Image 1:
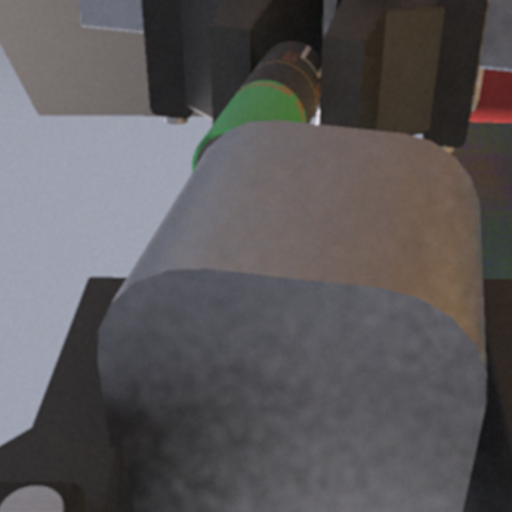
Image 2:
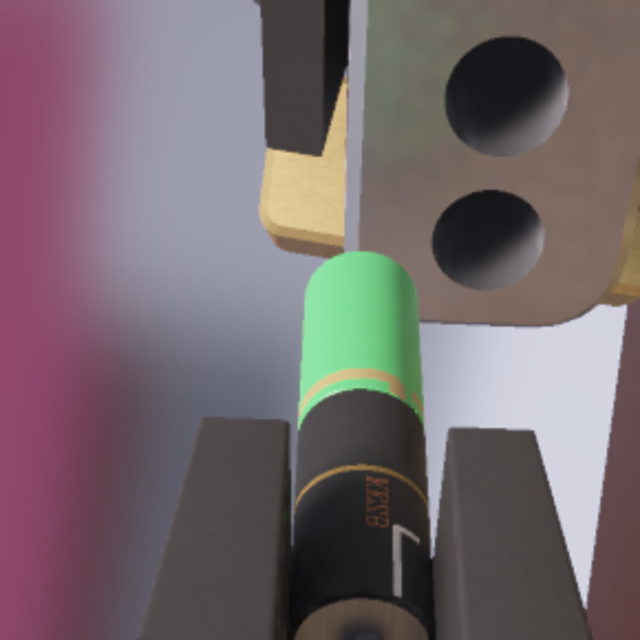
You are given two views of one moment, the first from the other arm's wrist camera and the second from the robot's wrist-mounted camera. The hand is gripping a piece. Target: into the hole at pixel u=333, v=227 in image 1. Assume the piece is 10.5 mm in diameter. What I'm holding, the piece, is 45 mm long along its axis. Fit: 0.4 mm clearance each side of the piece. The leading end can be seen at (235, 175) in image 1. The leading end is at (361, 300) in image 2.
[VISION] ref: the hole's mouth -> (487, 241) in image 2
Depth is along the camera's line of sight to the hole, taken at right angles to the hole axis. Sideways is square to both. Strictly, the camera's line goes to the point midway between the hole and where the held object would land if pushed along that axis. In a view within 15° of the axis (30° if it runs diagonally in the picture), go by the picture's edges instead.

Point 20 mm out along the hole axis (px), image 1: (352, 155)
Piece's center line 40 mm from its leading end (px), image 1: (289, 83)
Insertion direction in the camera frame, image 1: [-0.10, 0.64, -0.77]
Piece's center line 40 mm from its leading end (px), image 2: (361, 606)
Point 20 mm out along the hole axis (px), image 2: (501, 367)
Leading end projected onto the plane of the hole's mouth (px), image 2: (362, 232)
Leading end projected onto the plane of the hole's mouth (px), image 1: (213, 217)

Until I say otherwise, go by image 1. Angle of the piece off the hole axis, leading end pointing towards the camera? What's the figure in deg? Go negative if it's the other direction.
3

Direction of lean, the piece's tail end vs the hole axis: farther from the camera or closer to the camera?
Farther

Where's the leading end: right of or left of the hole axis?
Left

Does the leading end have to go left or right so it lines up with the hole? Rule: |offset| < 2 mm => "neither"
Right
